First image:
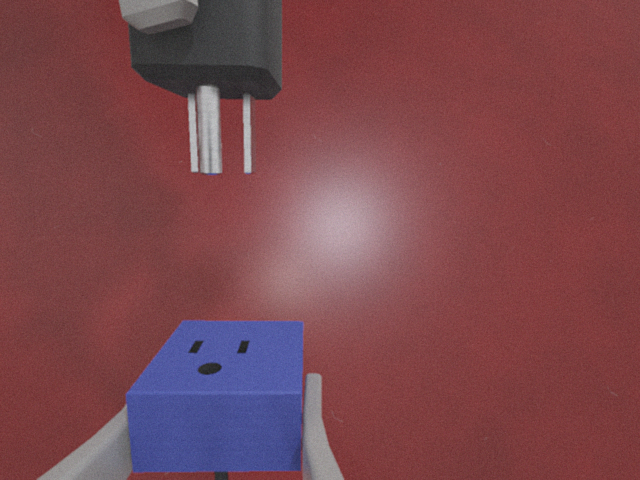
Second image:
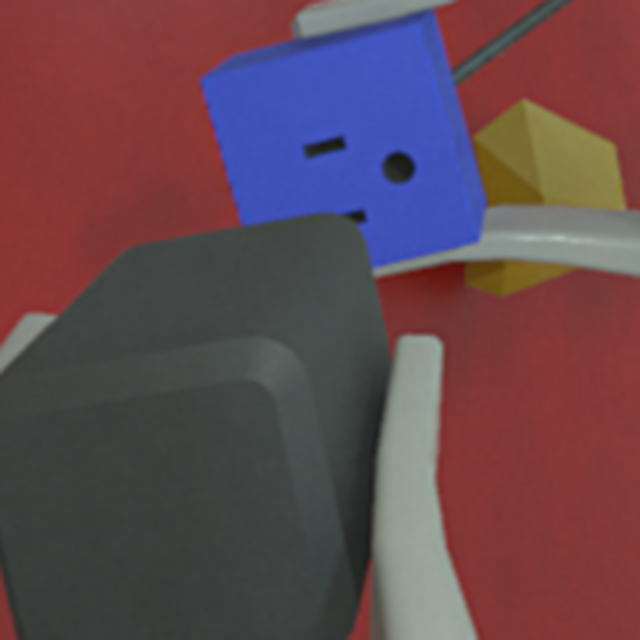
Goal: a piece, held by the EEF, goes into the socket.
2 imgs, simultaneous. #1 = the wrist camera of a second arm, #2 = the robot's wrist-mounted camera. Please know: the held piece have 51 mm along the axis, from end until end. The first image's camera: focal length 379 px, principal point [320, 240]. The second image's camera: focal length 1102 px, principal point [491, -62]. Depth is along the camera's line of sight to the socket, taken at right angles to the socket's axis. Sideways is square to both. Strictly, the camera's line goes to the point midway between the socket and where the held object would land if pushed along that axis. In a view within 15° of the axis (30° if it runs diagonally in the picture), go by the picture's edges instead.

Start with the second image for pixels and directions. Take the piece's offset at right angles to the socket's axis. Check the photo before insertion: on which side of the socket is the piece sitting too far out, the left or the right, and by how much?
The left, 1.6 mm
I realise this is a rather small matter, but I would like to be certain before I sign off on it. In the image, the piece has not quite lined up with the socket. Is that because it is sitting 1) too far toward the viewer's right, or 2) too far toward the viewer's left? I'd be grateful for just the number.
2
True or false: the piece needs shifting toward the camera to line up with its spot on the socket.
False
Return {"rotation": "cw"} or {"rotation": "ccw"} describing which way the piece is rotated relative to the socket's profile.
{"rotation": "cw"}
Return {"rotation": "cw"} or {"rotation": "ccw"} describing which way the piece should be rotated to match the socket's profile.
{"rotation": "ccw"}
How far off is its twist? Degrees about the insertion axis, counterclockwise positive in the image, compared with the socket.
-3.8
